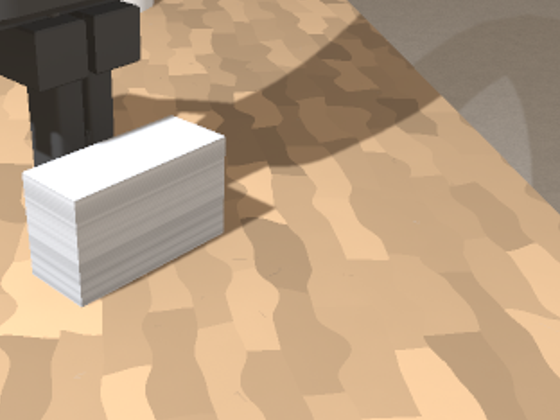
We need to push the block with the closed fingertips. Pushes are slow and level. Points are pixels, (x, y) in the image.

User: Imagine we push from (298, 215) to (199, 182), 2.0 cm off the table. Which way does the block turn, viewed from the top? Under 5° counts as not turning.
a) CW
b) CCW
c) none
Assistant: b
